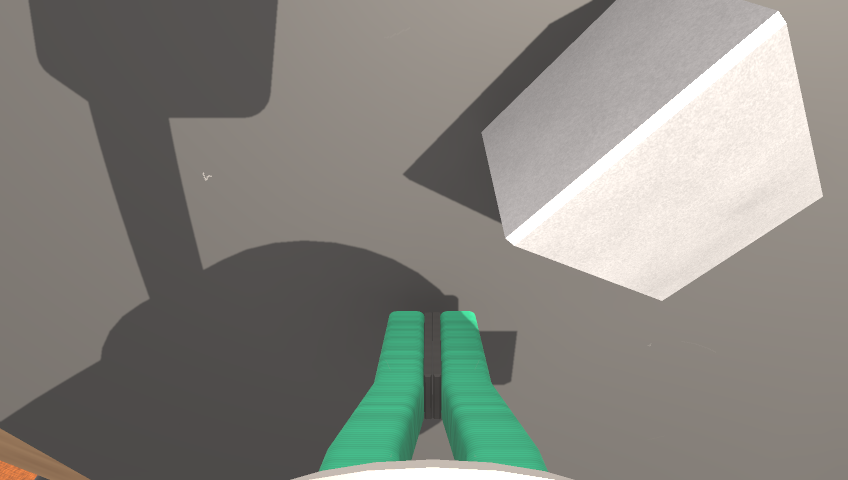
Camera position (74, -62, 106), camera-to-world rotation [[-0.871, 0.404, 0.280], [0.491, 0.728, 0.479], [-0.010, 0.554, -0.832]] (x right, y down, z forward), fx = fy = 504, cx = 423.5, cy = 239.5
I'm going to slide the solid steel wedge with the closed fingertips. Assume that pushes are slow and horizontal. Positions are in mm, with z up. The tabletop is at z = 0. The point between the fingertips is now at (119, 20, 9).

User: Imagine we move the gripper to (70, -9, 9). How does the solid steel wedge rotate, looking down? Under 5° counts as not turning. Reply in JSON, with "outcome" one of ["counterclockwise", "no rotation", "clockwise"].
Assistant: {"outcome": "clockwise"}

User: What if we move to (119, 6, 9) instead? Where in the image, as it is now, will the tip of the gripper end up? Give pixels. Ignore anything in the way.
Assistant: (405, 298)

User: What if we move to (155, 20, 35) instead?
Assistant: (302, 461)
